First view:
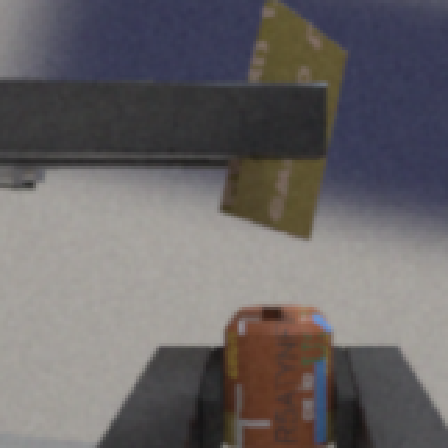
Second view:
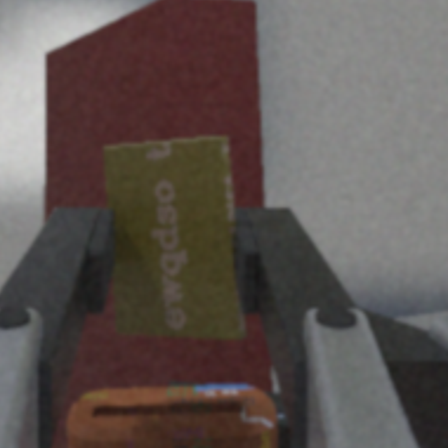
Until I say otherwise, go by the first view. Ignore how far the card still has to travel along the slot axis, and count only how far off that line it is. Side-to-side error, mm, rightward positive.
-0.6 mm

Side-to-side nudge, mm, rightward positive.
0.6 mm

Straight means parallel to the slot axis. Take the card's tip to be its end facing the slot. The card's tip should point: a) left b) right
b

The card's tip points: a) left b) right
a

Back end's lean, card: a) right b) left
a

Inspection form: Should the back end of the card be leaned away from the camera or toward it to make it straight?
The back end should be leaned 3° toward the camera.

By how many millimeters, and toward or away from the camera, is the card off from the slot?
2.3 mm toward the camera.

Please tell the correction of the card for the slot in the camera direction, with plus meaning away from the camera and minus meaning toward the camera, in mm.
+2.3 mm
